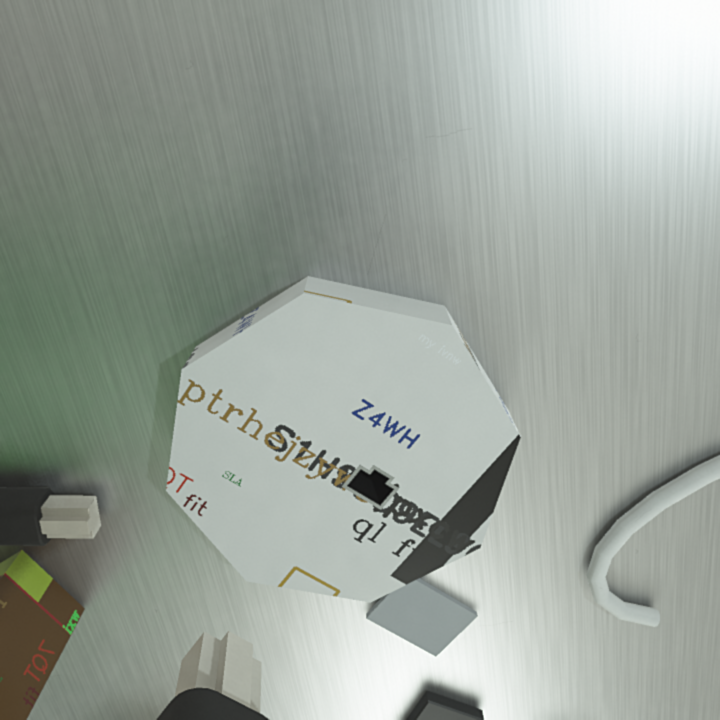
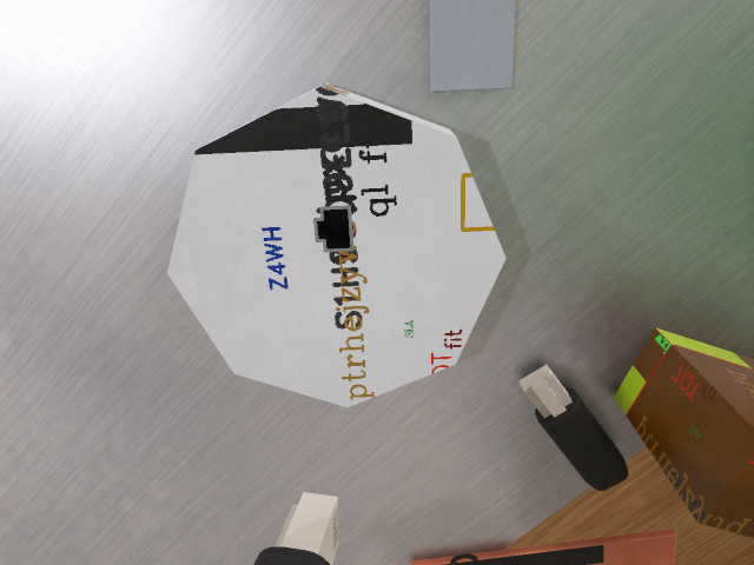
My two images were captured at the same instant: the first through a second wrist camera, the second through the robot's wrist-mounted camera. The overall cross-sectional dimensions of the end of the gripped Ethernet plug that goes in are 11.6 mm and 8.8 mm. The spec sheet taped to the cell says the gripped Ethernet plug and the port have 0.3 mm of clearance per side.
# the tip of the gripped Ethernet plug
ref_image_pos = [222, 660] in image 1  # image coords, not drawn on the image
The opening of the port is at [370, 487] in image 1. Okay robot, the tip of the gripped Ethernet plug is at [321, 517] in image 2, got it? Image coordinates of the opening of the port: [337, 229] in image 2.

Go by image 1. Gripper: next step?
Swing the gripped Ethernet plug's rear end 6° left and 8° away from the camera, pivoting on its tip. Twist it 3° counterclockwise, as seen from its rear end. Move the gripped Ethernet plug 0.028 m right and 0.016 m away from the camera. Then push it straight in.
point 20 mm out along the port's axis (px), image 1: [371, 530]
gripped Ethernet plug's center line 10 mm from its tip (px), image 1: [217, 705]
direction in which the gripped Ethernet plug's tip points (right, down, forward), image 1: [-0.12, -0.26, 0.96]
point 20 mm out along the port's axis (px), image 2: [331, 251]
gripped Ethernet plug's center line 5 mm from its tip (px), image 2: [314, 537]
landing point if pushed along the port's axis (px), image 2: [345, 326]
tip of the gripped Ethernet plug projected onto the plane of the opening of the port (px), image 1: [276, 431]
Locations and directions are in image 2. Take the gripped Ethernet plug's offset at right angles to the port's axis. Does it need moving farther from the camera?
No.
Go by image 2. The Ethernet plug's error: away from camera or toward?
Away from the camera.
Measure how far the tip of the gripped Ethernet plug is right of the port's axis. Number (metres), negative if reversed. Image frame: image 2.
0.007
